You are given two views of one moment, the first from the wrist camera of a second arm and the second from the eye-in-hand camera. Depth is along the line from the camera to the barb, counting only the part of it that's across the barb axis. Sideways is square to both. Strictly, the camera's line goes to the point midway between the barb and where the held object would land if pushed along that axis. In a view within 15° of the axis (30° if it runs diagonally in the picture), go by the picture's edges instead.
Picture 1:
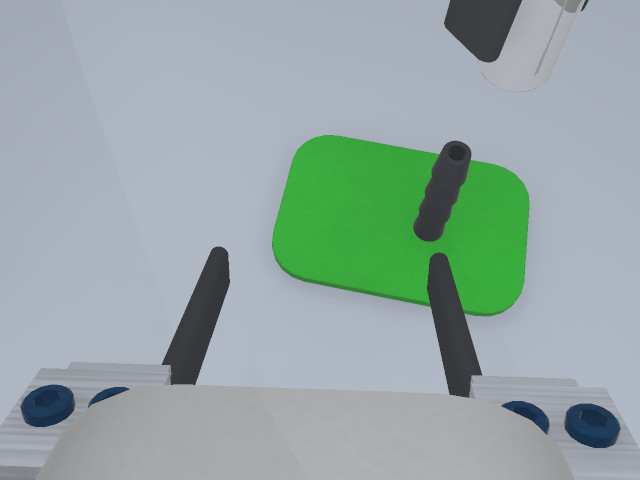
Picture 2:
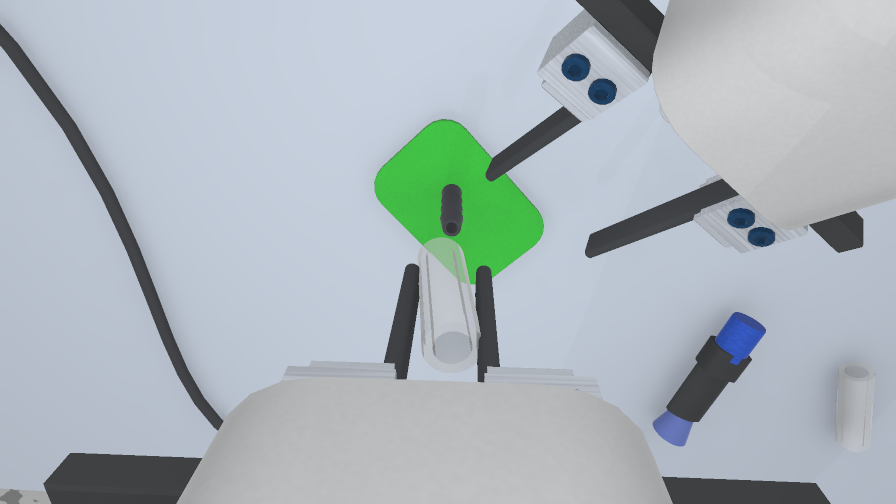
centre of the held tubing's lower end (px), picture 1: (515, 62)
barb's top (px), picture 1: (456, 152)
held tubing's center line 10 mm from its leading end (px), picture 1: (532, 13)
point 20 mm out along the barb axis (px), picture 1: (484, 79)
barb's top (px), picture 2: (451, 228)
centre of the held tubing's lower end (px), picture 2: (440, 258)
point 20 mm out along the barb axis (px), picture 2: (451, 258)
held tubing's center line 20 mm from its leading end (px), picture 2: (446, 300)
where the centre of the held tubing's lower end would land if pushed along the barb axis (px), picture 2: (442, 220)
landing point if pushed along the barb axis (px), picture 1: (475, 154)
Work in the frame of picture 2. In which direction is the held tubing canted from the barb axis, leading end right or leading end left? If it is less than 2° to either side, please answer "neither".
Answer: left
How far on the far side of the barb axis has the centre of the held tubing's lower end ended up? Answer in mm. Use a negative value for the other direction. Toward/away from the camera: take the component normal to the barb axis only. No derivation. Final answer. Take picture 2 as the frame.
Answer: -2.2
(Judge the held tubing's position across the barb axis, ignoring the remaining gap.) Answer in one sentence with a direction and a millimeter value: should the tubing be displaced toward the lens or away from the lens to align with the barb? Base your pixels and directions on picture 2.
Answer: It should be displaced 2.2 mm away from the lens.
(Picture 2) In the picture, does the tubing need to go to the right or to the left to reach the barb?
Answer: It needs to go to the right.
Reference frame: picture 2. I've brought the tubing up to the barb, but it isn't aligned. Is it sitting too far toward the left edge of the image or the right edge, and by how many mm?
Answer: The left edge, 2.6 mm
